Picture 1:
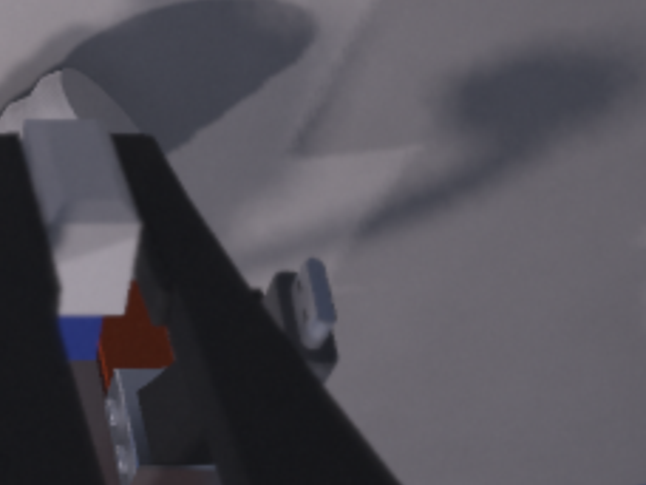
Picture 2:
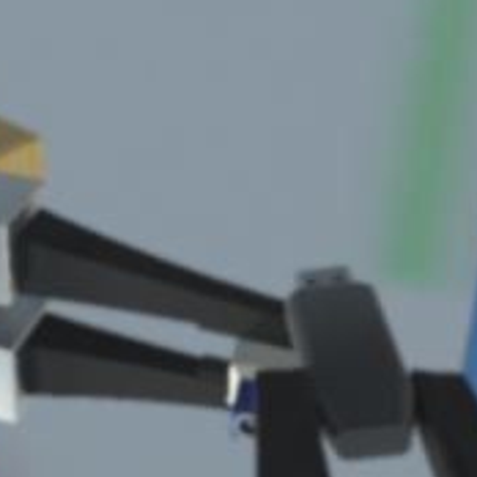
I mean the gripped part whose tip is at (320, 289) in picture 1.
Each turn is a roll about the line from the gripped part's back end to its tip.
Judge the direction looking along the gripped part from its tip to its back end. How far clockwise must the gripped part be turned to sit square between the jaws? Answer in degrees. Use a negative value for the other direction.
-9
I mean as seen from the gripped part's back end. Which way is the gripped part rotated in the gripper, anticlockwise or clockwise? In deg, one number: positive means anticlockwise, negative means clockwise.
9
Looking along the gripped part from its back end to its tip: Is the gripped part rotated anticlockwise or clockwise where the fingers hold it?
anticlockwise
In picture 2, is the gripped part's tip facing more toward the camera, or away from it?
away
